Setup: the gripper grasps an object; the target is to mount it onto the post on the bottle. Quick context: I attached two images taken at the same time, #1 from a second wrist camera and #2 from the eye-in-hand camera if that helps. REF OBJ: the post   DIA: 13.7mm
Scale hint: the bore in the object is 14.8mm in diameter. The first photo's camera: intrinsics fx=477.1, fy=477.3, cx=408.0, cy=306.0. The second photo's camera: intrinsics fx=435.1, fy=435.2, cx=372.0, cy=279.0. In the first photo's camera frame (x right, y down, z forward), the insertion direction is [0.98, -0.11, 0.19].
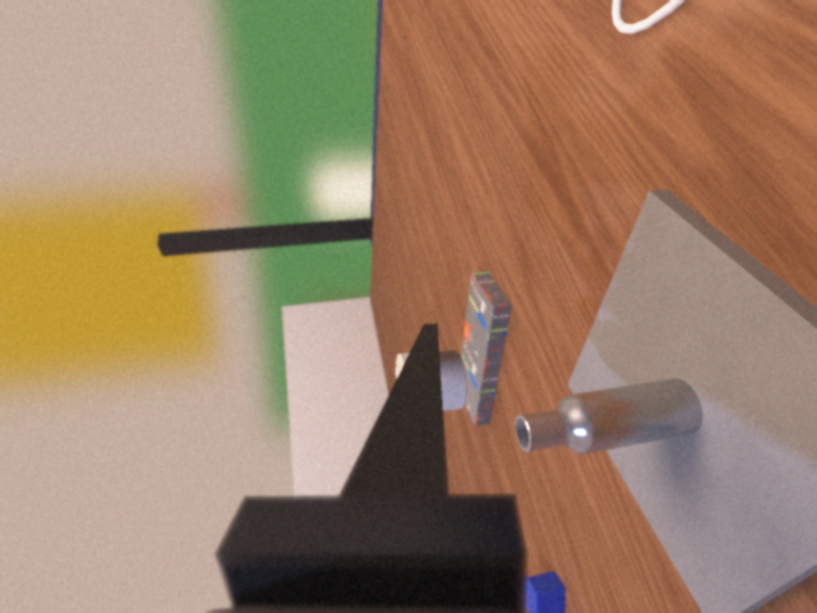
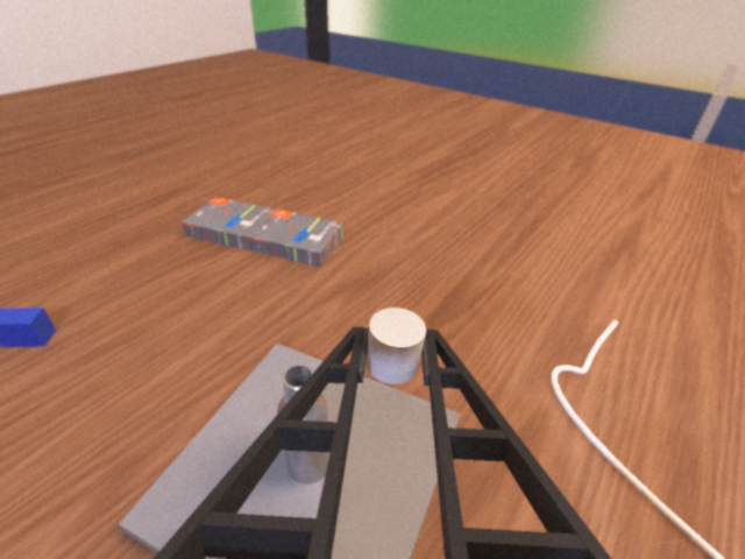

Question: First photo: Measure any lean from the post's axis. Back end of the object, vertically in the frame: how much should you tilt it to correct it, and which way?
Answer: 3°, down
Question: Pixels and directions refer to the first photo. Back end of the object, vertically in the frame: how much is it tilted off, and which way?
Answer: 3°, up
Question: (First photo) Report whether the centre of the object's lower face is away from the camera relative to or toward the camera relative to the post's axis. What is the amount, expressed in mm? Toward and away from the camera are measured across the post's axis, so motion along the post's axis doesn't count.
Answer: Toward, 36.6 mm
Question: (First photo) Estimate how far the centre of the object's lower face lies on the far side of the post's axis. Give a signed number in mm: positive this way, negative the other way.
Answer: -36.6
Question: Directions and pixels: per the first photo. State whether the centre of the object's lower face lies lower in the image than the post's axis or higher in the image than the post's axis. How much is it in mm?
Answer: Higher, 20.9 mm
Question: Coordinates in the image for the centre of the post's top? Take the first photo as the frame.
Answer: [522, 433]
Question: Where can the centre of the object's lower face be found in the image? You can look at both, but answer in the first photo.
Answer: [457, 379]
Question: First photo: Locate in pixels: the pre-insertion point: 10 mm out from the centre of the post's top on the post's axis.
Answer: [497, 437]
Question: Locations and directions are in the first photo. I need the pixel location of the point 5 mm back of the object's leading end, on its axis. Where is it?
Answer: [441, 380]
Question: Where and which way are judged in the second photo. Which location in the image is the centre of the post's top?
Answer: [298, 375]
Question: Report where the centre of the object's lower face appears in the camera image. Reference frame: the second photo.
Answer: [391, 363]
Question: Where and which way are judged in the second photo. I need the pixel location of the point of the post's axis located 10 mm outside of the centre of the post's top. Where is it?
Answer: [296, 359]
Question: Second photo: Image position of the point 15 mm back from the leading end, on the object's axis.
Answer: [396, 332]
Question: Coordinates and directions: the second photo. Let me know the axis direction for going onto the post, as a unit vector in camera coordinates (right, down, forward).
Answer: [-0.03, 0.79, 0.62]
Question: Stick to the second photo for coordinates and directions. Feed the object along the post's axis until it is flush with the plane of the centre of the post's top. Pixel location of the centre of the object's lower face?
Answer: [387, 418]
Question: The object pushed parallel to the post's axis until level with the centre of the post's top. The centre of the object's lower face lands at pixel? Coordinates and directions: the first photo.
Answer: [553, 365]
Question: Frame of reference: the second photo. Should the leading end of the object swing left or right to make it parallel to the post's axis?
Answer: Right
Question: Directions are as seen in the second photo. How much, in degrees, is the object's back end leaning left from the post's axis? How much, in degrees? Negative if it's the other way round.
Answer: -3
